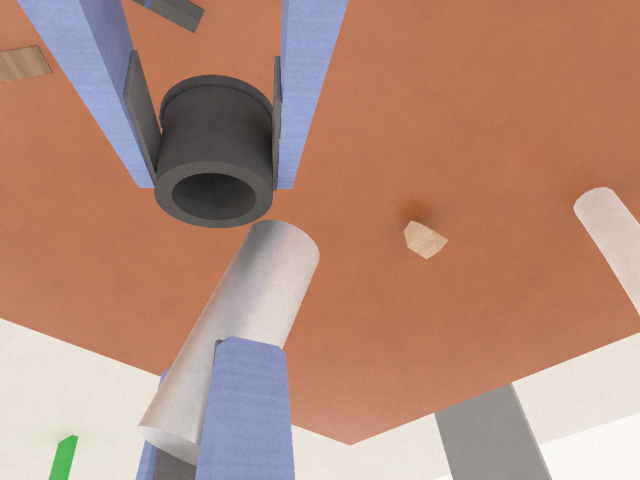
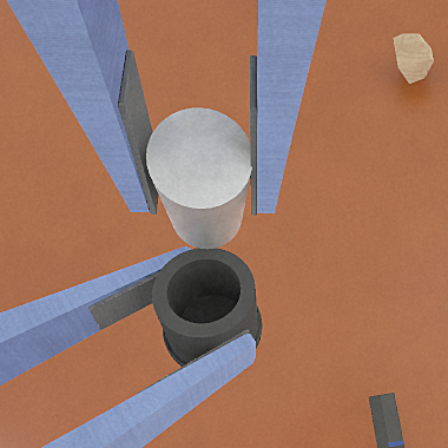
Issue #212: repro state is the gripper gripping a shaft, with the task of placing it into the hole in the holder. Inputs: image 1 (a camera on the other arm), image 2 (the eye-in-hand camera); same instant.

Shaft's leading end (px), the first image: (283, 246)
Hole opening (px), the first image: (214, 198)
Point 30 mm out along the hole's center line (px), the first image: (209, 293)
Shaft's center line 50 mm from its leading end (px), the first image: (210, 395)
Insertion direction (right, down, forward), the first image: [-0.06, -0.86, 0.51]
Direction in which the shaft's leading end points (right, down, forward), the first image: [0.32, -0.71, 0.62]
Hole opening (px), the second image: (204, 290)
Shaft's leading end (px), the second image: (207, 214)
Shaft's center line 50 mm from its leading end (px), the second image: (202, 174)
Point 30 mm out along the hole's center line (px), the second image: (192, 241)
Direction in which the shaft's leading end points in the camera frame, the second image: [-0.19, 0.12, 0.97]
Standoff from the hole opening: 0.0087 m
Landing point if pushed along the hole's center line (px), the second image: (209, 228)
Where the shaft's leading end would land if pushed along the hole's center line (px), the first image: (282, 223)
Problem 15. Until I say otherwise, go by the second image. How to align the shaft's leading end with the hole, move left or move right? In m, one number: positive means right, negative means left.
-0.0062
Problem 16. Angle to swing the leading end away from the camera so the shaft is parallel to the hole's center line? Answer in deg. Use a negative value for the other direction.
-24
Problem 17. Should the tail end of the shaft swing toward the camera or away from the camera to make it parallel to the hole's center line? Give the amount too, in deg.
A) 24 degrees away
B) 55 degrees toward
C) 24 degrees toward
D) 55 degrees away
A
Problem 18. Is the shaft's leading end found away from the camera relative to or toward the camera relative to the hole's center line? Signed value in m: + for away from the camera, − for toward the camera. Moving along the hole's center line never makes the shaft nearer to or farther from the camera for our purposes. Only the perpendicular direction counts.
0.0239
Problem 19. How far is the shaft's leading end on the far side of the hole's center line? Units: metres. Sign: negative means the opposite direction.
0.0239
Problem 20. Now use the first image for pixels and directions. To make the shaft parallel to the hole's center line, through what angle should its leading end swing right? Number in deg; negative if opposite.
-23
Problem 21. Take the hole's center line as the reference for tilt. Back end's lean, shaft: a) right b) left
b
